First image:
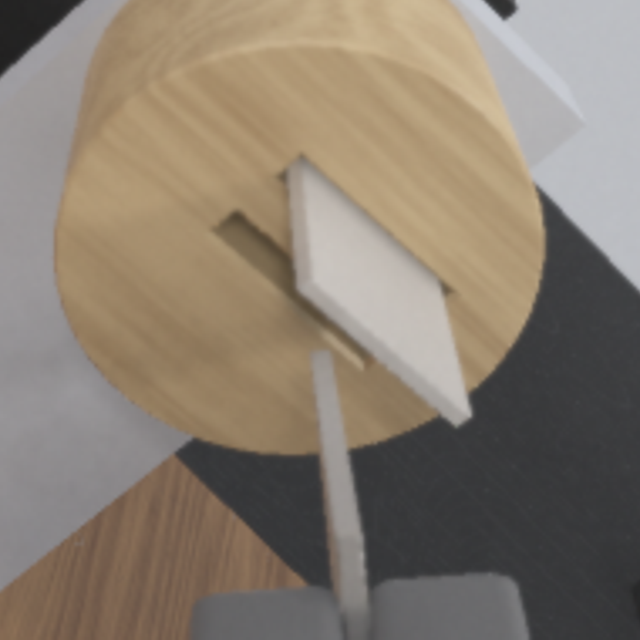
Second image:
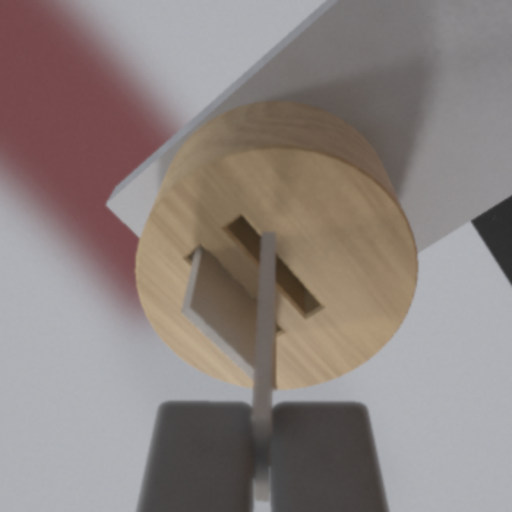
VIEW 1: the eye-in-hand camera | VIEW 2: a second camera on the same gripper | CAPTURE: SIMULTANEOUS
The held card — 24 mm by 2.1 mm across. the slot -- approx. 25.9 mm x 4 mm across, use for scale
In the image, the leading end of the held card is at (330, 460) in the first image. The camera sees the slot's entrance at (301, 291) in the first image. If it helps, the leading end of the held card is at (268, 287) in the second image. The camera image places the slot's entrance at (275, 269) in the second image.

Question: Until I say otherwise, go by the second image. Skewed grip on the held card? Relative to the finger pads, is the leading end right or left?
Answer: right
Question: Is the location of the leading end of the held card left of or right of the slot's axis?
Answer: left
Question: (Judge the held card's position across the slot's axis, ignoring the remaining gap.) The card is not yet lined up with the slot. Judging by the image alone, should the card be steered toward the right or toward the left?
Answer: Toward the right
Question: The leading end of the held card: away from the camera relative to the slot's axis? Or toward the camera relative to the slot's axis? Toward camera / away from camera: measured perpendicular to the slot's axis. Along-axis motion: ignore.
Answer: toward
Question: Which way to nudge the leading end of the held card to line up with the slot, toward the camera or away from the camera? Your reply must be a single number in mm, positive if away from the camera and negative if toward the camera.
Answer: 7
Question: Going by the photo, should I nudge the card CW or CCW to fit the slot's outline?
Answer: Nudge it 39° CCW.
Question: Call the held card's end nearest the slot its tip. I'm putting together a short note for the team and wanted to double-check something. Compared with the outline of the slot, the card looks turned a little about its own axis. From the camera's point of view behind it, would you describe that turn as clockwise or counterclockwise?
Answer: Clockwise
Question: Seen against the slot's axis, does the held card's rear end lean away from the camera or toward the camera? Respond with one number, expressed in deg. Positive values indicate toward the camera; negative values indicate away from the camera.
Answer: -15
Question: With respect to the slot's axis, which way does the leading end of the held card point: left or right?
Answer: right
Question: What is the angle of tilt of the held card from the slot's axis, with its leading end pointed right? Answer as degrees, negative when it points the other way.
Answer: 2
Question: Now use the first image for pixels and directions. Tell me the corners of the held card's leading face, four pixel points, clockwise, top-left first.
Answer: (309, 351), (329, 349), (351, 568), (331, 570)
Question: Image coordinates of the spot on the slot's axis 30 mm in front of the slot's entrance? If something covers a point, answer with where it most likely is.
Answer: (319, 496)
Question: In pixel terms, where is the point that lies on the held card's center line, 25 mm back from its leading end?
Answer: (353, 618)
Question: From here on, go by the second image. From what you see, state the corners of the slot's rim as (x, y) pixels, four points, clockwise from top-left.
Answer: (225, 228), (241, 215), (321, 306), (306, 316)
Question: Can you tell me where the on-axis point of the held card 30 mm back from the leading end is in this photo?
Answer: (262, 451)
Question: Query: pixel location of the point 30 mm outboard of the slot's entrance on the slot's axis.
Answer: (277, 364)
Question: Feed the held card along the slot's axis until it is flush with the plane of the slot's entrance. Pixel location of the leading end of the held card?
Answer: (268, 236)
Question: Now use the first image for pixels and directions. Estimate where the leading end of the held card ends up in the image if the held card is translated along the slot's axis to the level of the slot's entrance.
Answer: (318, 339)
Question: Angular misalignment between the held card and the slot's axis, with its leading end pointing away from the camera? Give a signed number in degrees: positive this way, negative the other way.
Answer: 15
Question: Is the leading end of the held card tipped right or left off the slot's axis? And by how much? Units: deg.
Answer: left, 1 degree
